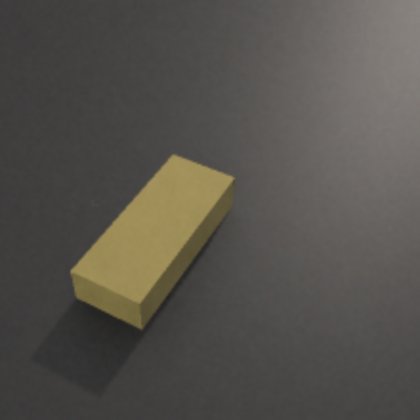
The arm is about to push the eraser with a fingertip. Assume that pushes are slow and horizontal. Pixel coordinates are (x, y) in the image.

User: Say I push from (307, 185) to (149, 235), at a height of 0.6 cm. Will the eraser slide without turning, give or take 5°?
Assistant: No.
